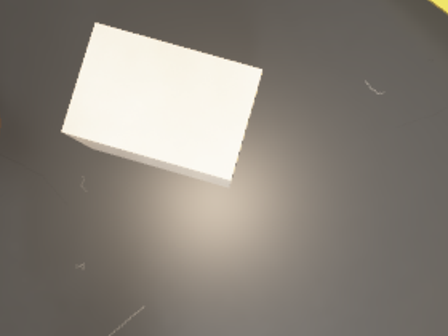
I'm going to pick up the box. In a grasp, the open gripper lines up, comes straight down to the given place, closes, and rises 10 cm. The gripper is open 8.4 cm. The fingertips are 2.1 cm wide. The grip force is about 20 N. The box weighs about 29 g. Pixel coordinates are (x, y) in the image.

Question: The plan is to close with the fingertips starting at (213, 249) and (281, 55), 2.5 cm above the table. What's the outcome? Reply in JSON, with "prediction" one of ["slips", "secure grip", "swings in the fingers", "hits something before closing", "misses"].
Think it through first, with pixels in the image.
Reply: Way in: clear.
The fingers overlap it by 1.6 cm from their tips.
Width at the pads: 4.2 cm
Once gripped, the pads press on it head-on.
Weight: about 29 g
Center of mass: (168, 113), 3.1 cm horizontally from the middle of where it's gripped
The pads can hold that.
Answer: {"prediction": "secure grip"}
